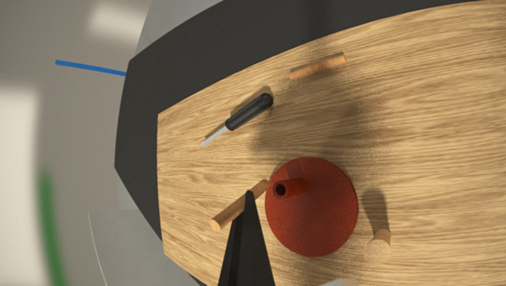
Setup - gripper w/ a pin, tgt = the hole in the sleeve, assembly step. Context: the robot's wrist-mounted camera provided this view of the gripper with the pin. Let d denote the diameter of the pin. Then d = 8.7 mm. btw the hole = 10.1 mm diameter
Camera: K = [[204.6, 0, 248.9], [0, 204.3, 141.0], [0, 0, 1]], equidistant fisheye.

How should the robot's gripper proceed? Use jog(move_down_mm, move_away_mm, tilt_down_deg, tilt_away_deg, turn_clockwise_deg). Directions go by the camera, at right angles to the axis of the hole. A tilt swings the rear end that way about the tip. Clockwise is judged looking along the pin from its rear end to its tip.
jog(7.3, -4.9, -20, 2, 0)
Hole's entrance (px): (280, 190)
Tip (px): (265, 183)
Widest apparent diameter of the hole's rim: 12 px
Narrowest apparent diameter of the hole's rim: 10 px
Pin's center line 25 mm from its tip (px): (248, 198)
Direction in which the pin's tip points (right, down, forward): [0.55, -0.26, 0.79]
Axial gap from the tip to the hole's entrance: 11.7 mm
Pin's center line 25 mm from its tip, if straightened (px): (243, 187)
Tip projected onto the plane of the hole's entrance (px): (274, 182)
